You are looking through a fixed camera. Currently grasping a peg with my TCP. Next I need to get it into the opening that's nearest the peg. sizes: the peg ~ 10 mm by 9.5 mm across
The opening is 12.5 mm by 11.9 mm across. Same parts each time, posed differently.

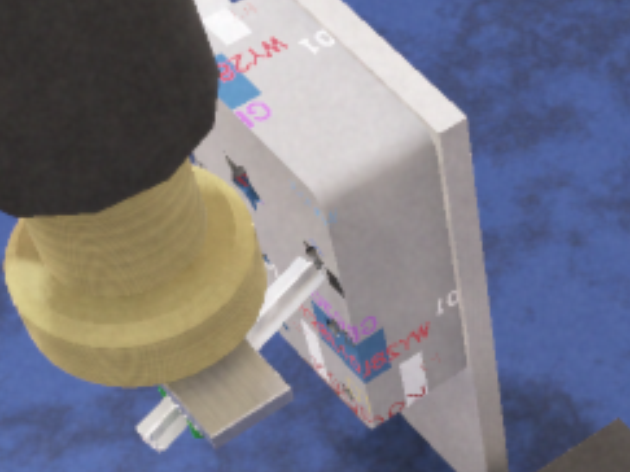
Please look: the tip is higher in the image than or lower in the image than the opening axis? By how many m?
0.0030 m lower
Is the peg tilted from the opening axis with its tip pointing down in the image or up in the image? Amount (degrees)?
14° up
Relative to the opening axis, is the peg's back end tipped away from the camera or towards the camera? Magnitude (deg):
5° towards
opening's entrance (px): (314, 255)

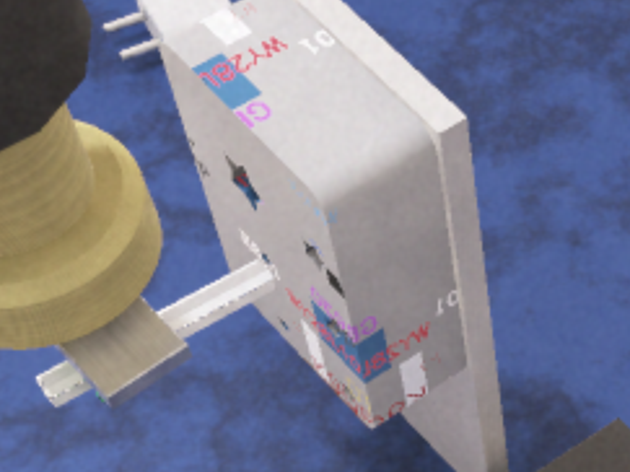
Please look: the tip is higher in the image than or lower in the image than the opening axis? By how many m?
0.0027 m higher
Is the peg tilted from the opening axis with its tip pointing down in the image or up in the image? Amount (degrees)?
3° down
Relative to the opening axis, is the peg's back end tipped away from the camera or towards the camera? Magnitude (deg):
0°
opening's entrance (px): (314, 255)

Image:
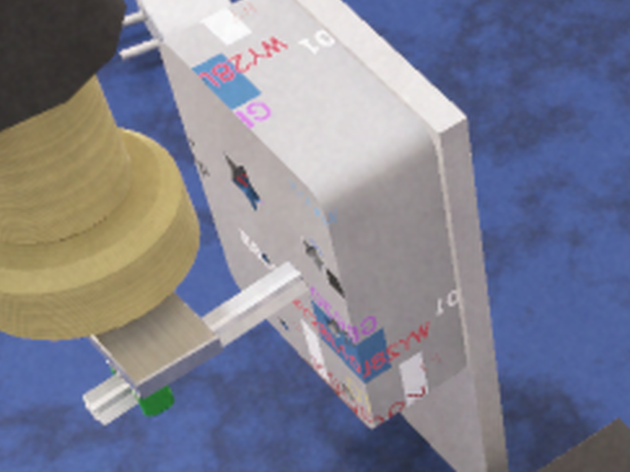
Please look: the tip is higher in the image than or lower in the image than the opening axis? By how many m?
0.0027 m lower
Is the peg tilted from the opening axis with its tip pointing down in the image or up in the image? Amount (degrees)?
2° up
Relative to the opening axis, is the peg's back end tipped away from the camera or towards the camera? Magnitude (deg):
0°
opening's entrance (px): (314, 255)

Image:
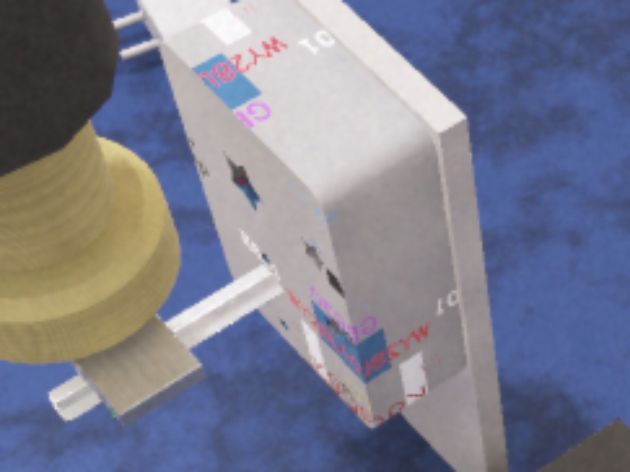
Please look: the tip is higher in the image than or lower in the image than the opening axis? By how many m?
0.0000 m
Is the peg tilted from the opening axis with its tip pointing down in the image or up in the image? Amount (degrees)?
0°
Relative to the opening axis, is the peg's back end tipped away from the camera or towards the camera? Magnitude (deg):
0°
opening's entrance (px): (314, 255)

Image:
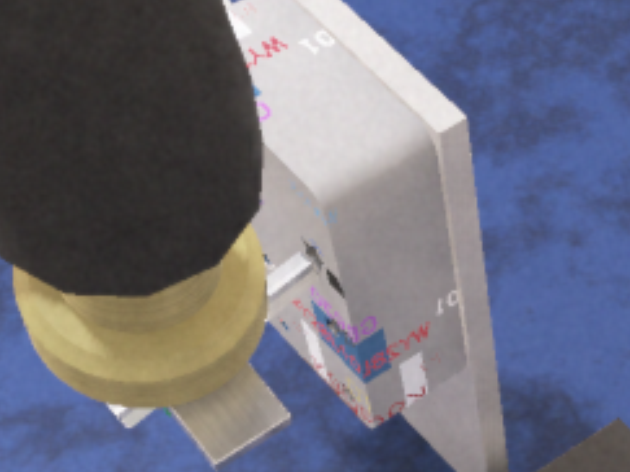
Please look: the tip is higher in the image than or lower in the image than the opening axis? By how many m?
0.0019 m lower
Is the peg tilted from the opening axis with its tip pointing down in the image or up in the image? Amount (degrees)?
7° up
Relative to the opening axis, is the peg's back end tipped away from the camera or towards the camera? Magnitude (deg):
7° away
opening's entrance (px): (314, 255)

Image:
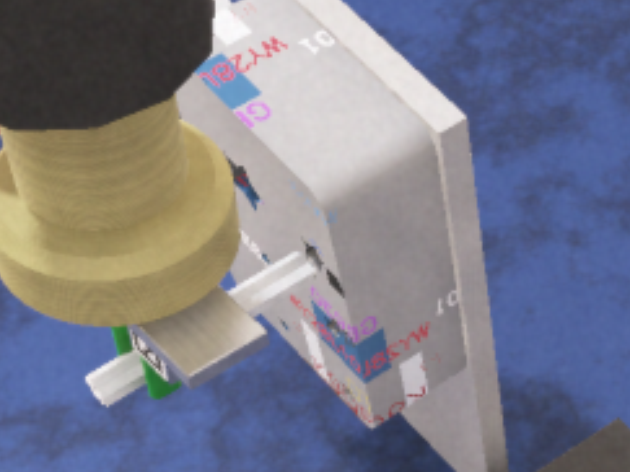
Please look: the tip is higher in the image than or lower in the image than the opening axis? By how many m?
0.0011 m lower
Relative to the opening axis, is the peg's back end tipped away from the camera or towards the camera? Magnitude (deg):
1° away
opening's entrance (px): (314, 255)

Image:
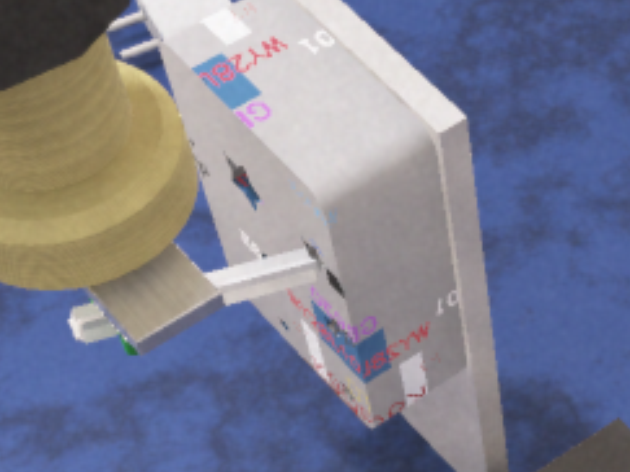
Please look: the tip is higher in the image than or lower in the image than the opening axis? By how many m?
0.0018 m lower
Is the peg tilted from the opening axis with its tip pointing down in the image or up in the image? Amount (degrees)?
14° down
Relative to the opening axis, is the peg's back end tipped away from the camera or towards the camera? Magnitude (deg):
12° towards
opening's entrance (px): (314, 255)

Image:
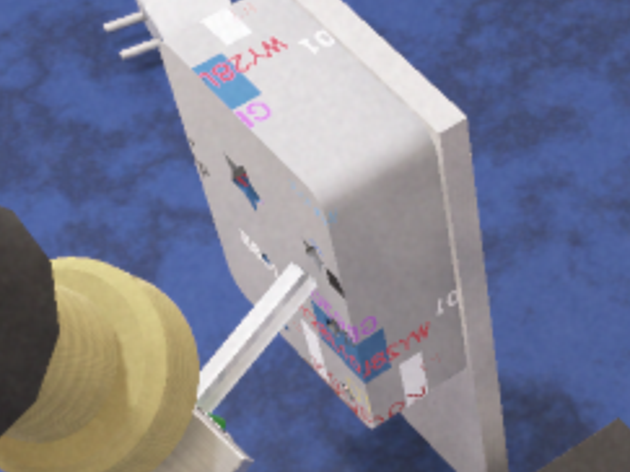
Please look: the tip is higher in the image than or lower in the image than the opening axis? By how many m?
0.0032 m lower
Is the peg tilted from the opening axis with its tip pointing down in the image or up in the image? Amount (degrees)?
18° up
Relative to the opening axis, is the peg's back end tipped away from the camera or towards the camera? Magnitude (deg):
21° away
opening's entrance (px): (314, 255)
